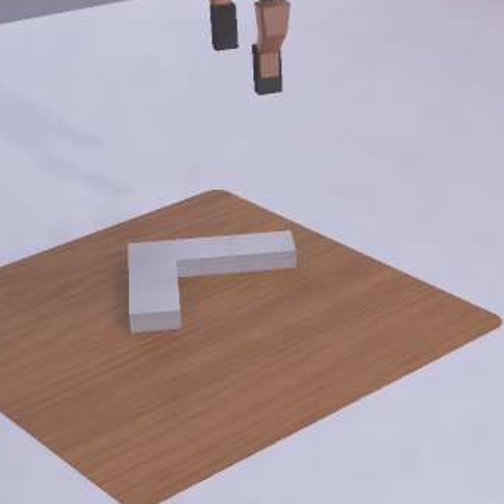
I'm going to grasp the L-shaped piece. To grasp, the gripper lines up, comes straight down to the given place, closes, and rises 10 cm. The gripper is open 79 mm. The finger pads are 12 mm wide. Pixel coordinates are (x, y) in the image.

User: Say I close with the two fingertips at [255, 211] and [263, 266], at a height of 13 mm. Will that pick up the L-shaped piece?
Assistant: No
